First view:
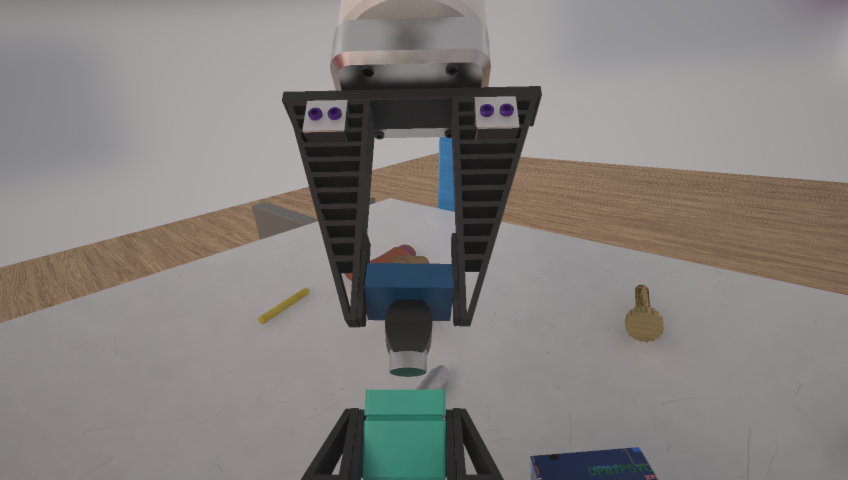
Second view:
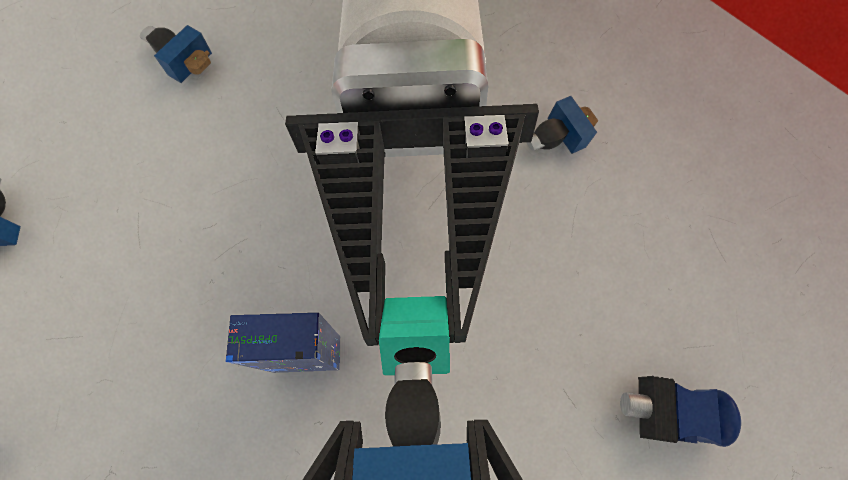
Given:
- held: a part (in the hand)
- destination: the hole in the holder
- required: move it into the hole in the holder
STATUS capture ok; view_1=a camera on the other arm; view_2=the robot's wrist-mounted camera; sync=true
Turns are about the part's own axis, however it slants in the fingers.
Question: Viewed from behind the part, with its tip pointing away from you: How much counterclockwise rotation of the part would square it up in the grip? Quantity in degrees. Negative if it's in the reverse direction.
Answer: -3
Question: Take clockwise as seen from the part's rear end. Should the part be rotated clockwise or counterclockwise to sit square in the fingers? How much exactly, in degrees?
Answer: clockwise, 3°
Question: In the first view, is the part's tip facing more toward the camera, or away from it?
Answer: toward
